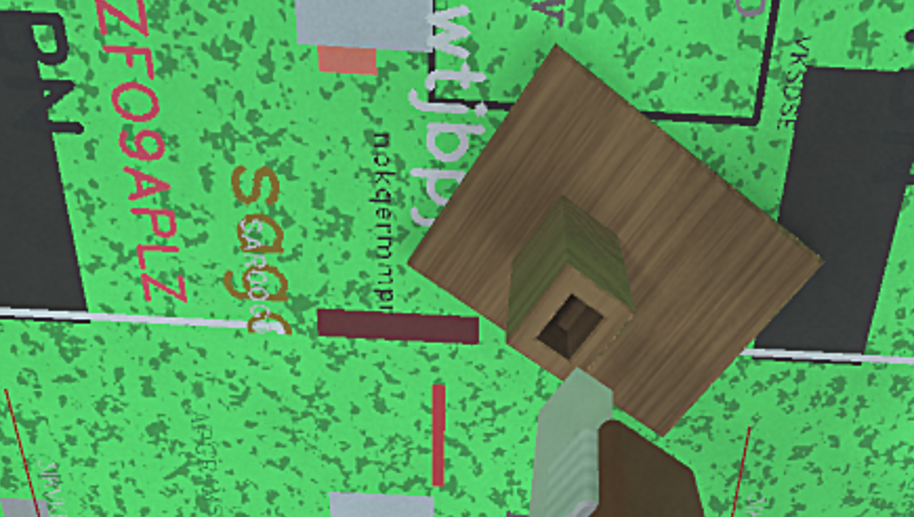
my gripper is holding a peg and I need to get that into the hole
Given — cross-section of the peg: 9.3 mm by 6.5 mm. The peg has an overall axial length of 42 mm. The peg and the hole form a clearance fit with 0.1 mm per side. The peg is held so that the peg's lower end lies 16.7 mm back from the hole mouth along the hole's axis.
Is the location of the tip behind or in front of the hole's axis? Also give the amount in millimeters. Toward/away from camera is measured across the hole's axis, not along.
4 mm behind
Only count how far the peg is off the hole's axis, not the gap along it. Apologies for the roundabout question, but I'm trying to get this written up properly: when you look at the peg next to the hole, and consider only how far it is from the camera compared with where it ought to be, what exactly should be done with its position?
Move it closer to the camera
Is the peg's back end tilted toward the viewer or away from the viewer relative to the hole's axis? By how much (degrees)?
3° away
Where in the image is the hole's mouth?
(570, 328)
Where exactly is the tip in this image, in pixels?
(575, 399)
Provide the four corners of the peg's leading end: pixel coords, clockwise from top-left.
(576, 365), (612, 389), (573, 432), (538, 409)
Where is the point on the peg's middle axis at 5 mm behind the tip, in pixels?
(574, 417)
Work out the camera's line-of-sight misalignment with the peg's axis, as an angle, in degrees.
30
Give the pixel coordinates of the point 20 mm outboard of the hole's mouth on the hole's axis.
(573, 382)
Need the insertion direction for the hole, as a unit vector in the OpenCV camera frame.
[0.00, -0.50, 0.87]
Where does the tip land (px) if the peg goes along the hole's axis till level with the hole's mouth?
(572, 353)
